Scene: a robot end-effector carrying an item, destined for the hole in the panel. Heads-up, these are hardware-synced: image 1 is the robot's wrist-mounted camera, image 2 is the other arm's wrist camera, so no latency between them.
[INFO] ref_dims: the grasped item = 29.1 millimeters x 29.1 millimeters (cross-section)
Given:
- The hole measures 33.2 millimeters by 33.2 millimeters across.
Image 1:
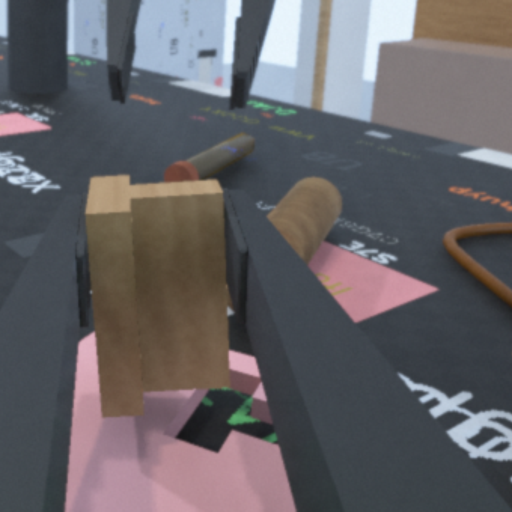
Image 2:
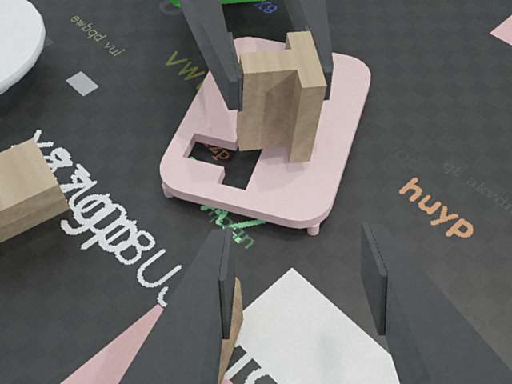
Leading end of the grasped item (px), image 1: [164, 378]
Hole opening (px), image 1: [256, 417]
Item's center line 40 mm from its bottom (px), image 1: [155, 216]
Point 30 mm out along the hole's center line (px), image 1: [265, 301]
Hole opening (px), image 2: [222, 153]
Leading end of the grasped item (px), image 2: [270, 138]
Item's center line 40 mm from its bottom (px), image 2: [278, 72]
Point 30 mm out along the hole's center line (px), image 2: [216, 106]
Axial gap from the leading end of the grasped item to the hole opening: 8.2 mm
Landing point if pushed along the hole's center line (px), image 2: [270, 150]
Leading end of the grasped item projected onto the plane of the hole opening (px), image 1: [163, 408]

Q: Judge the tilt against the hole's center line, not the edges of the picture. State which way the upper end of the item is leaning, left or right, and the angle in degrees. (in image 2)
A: Right, 5 degrees

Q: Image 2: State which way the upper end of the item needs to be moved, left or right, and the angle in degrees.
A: Left, 5 degrees

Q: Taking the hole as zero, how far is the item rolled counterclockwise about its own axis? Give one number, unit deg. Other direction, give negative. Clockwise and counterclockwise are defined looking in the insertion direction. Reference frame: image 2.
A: 28

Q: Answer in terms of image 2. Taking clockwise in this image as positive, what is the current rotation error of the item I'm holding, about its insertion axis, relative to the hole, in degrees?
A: -28°

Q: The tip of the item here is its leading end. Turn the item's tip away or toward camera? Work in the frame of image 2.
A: toward

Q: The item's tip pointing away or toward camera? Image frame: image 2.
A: away

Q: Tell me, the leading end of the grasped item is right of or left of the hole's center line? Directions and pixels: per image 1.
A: Left

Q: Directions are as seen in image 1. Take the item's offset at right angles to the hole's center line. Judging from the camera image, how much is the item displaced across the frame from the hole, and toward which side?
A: 21.7 mm toward the left
